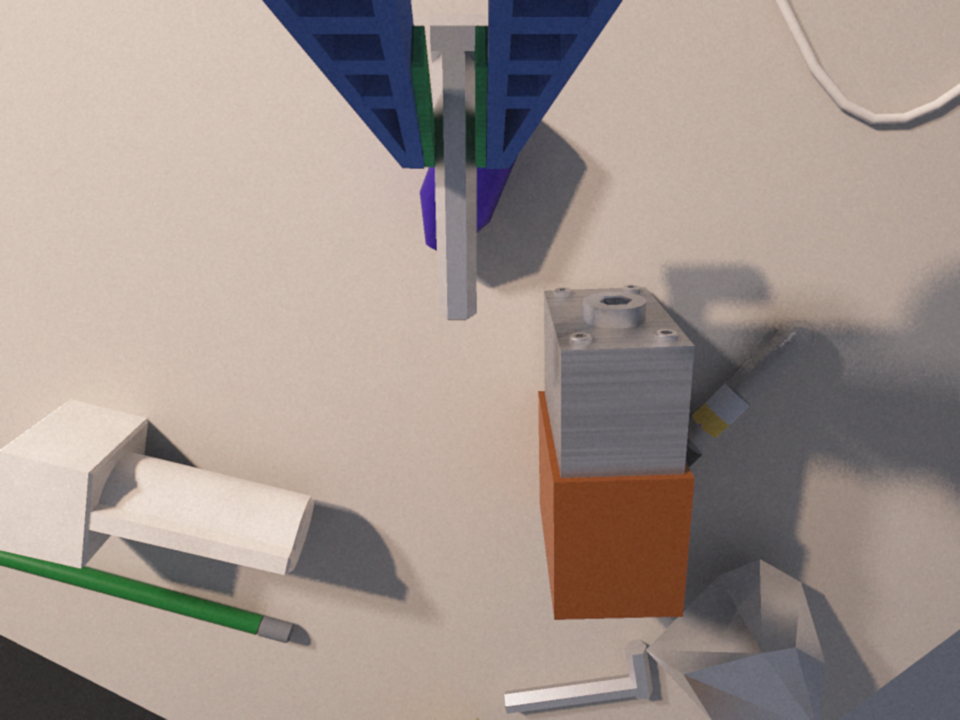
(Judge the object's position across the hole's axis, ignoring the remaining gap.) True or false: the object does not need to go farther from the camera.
False
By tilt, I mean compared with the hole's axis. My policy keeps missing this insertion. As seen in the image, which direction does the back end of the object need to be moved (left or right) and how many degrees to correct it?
Left, 2.7 degrees
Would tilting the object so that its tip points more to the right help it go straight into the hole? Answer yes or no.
yes
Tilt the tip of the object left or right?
Right
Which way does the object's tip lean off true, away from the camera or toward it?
Away
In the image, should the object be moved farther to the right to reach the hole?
Yes
